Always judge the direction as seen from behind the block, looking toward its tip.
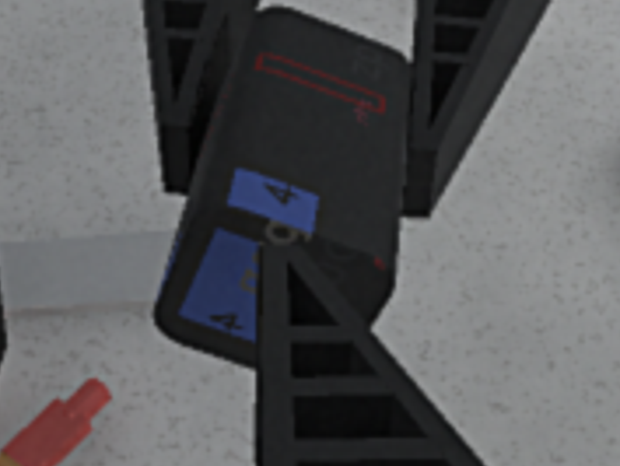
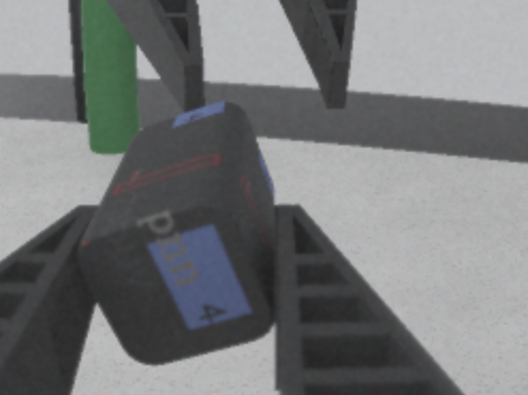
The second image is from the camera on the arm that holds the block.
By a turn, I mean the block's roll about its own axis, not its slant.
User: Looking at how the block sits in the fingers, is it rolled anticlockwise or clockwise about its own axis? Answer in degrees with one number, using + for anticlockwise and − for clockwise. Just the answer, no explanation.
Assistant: 19

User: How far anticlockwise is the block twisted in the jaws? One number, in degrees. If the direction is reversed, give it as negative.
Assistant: 19
